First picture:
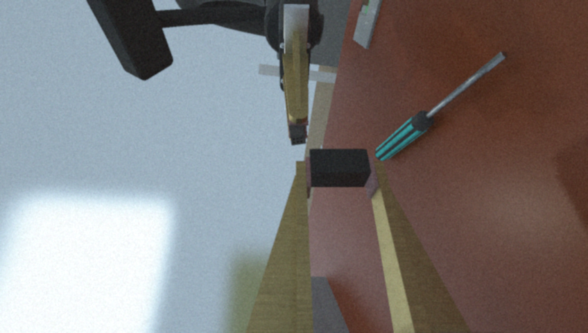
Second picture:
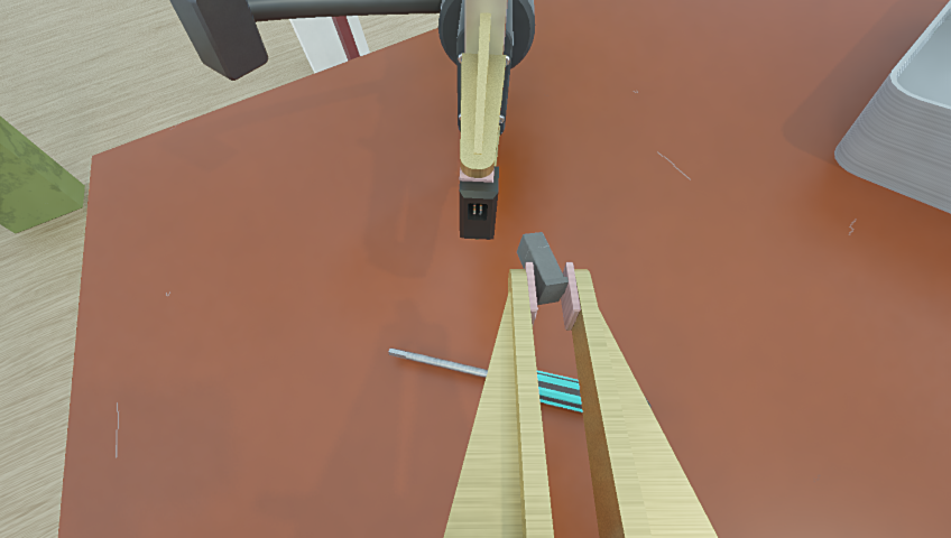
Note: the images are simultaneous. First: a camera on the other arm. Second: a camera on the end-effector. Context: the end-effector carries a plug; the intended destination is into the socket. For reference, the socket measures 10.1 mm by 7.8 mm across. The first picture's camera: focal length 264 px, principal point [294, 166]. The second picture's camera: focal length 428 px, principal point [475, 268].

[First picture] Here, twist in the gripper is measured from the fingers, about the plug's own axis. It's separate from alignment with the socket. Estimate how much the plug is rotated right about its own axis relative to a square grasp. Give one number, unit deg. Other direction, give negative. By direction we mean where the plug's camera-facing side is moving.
-8
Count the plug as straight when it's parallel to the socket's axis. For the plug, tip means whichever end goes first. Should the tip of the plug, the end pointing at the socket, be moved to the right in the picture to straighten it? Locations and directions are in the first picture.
No
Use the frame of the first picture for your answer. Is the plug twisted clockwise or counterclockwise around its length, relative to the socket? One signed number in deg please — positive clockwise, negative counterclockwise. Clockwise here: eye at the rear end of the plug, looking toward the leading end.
8
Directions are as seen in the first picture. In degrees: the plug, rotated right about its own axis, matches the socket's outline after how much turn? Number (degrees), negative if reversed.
8
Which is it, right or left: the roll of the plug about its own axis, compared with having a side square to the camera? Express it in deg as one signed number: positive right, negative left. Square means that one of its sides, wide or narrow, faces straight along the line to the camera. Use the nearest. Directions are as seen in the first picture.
-2
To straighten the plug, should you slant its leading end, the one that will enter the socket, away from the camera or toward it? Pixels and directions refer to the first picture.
away
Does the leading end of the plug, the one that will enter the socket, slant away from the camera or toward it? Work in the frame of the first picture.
toward
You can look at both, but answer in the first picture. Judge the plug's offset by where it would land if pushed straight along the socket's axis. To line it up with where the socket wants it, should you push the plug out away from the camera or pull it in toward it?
Pull in
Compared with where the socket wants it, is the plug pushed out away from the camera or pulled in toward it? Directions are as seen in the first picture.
Pushed out
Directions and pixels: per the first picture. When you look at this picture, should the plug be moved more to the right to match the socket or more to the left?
right
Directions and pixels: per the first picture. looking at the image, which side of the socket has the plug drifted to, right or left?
left
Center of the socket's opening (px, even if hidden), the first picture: [326, 154]
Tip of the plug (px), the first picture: [298, 140]
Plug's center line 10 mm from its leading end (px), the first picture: [297, 132]
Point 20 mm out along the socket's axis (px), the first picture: [323, 126]
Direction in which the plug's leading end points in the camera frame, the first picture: [0.05, 0.62, -0.78]
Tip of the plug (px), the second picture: [529, 242]
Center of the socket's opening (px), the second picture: [477, 212]
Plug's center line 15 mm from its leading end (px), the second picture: [545, 277]
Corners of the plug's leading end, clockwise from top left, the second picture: [522, 233], [543, 231], [535, 249], [515, 252]
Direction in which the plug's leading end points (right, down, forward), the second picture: [-0.27, -0.79, 0.55]
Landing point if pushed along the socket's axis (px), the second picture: [527, 188]
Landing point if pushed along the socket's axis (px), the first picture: [298, 172]
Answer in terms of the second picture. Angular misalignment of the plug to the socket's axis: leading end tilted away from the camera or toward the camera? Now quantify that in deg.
1° away
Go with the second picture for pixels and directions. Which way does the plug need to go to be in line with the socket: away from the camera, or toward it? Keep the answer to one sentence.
It needs to go away from the camera.
